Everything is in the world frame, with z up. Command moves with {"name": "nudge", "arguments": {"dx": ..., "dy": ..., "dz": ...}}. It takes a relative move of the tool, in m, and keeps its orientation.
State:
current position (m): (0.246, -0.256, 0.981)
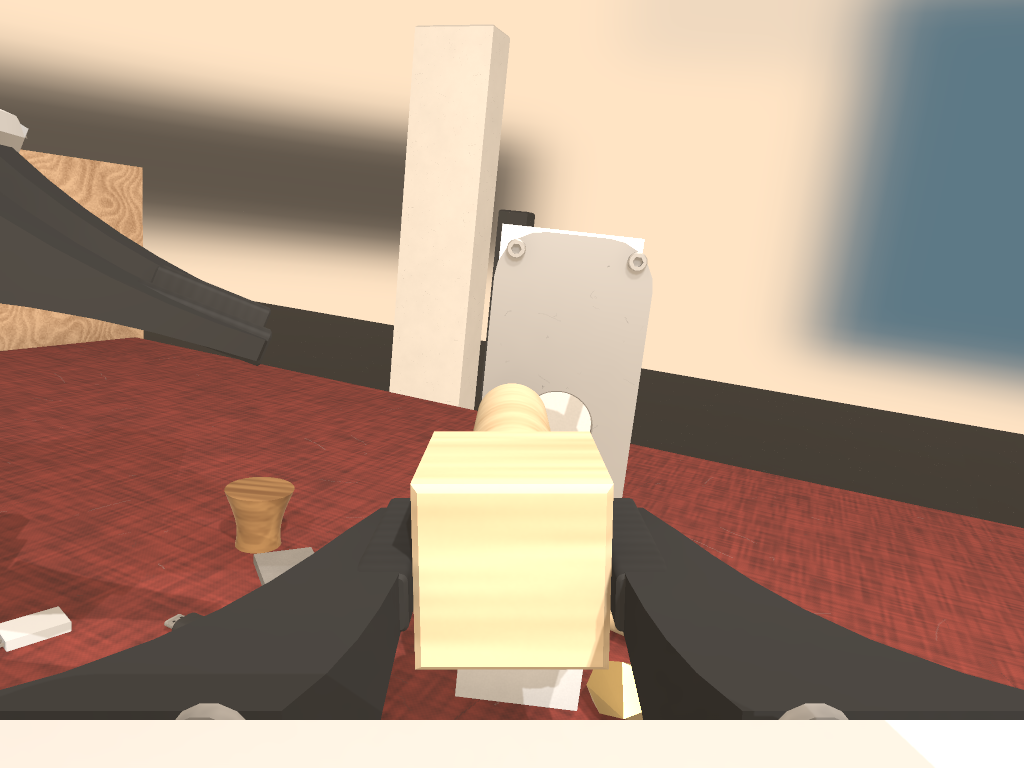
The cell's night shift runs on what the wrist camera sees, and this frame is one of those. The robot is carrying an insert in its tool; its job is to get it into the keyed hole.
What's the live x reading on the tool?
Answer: 0.246
